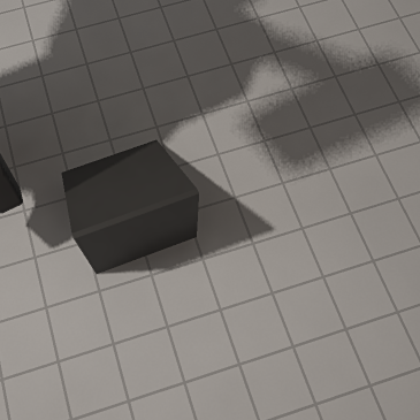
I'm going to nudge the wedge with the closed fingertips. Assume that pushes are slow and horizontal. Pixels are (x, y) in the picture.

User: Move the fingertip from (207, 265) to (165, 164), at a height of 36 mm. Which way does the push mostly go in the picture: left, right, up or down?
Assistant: up

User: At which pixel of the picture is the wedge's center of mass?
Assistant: (129, 205)

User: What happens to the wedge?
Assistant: It slides, and turns counterclockwise by about 45° (seen from above).
